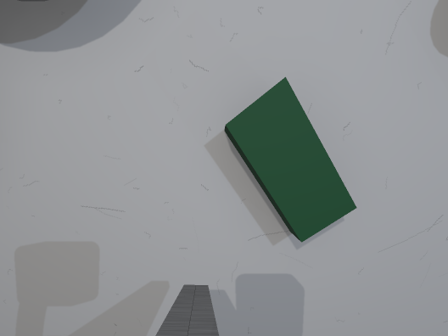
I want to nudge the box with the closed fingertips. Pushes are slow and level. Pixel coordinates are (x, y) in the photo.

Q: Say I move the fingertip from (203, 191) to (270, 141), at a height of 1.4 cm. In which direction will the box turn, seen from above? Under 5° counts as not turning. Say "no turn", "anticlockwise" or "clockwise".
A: clockwise
